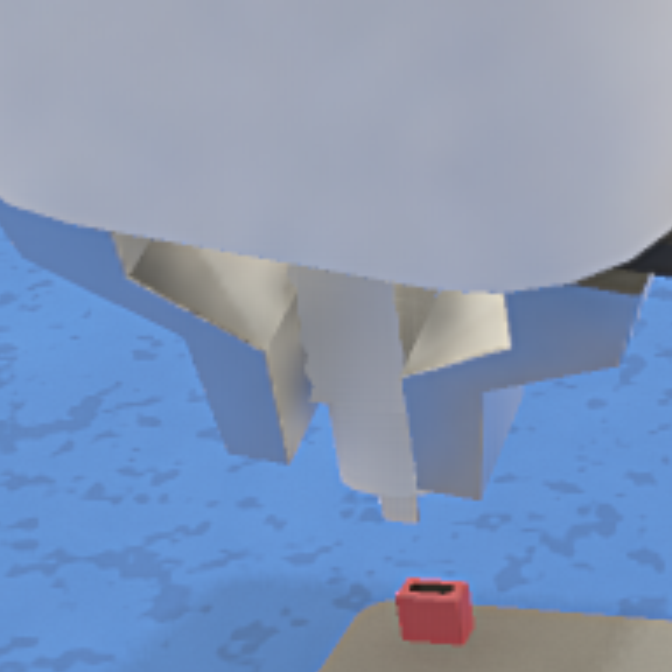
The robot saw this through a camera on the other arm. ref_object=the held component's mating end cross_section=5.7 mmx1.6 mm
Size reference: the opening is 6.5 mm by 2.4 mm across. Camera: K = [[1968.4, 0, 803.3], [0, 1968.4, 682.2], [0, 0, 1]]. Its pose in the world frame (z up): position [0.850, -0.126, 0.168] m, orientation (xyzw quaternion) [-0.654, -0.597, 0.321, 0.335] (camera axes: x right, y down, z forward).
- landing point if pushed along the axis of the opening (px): (411, 581)
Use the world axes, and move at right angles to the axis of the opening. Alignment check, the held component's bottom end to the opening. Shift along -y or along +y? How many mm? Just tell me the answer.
+y, 3.0 mm
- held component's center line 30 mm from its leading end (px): (371, 324)
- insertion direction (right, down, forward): [0.02, 0.82, 0.57]
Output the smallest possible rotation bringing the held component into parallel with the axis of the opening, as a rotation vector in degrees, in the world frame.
[0, 0, 0]
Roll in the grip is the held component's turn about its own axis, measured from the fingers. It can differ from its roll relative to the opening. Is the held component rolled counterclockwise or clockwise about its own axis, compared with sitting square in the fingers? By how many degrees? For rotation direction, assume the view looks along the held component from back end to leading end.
Unclear from this view: somewhere between 21° clockwise and 19° counterclockwise. A closer look or another angle would help.
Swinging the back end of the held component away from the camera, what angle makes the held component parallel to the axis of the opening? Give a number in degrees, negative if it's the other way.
0
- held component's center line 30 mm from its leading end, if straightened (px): (371, 324)
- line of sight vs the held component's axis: 61°
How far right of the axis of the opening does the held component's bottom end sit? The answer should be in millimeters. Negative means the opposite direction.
-2.6
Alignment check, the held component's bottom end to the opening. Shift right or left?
right
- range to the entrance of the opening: 29.0 cm
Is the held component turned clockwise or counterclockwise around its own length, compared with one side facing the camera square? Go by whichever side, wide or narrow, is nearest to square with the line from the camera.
clockwise
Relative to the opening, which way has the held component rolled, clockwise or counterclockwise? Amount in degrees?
Can't tell exactly from this view: probably between 39° clockwise and 1° counterclockwise. I'd look again from closer, or from another side.
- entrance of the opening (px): (431, 588)
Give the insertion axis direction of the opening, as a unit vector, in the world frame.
[0.00, 0.00, -1.00]
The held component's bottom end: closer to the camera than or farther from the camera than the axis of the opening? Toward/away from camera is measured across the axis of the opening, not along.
farther
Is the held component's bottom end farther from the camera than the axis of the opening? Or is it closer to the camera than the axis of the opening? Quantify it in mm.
farther, 2.6 mm
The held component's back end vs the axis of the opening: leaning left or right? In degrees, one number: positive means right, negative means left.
0
